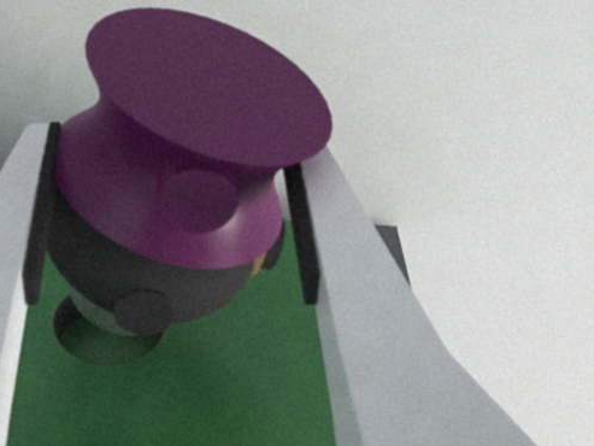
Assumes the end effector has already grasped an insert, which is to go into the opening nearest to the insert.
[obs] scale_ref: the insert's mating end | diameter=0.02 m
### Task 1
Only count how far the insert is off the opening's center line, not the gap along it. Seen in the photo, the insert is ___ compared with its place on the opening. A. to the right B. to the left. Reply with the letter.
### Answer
A

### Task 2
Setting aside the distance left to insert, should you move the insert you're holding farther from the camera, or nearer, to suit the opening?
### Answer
Farther

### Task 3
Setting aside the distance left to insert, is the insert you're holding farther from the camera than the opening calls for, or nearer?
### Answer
Nearer

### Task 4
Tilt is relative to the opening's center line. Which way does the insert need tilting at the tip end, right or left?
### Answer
Right
